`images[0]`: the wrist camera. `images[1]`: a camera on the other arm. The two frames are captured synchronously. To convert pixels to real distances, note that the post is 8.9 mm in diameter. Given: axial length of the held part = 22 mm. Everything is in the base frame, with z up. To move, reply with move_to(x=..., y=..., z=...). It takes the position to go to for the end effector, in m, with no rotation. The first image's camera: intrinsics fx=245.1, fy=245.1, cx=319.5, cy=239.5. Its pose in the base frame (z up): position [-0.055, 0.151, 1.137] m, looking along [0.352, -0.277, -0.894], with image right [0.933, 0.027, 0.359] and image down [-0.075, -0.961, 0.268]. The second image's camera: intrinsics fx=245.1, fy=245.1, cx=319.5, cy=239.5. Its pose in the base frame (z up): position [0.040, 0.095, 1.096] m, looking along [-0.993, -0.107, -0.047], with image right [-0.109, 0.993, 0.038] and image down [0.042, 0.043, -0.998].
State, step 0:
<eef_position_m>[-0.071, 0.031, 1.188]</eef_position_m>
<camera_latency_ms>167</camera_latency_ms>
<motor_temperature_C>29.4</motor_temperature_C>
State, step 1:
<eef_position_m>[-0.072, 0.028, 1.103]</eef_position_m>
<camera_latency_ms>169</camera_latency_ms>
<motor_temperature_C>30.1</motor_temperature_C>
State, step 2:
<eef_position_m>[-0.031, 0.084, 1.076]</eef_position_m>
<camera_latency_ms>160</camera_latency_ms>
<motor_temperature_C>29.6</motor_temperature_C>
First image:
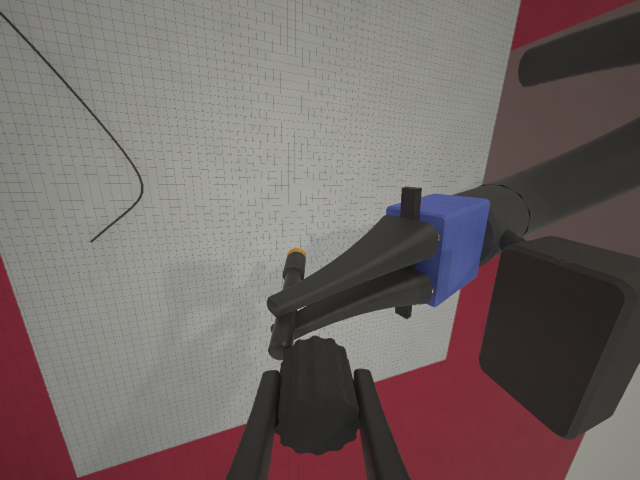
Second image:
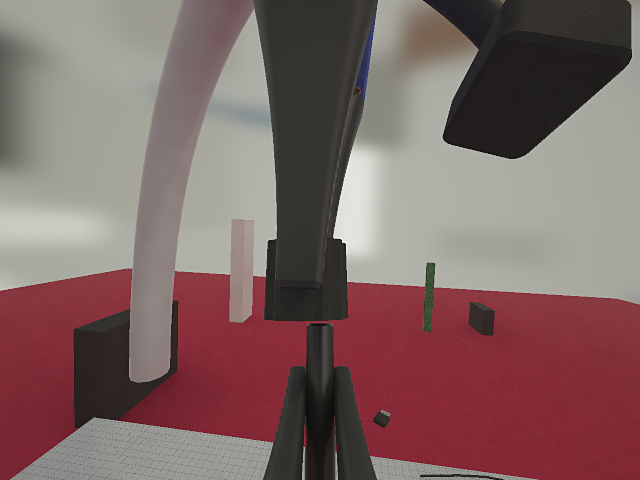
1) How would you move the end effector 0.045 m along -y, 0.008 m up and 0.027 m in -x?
move_to(x=-0.058, y=0.039, z=1.084)

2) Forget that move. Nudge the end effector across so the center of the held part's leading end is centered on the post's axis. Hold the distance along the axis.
move_to(x=-0.043, y=0.087, z=1.072)
